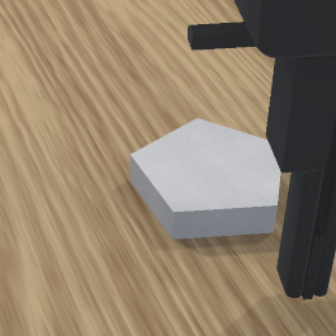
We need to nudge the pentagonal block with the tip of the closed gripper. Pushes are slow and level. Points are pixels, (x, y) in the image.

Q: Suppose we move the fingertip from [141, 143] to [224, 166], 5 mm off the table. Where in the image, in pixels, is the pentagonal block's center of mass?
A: [210, 178]

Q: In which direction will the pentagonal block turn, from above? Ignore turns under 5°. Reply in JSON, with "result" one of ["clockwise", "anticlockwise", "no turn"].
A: {"result": "clockwise"}
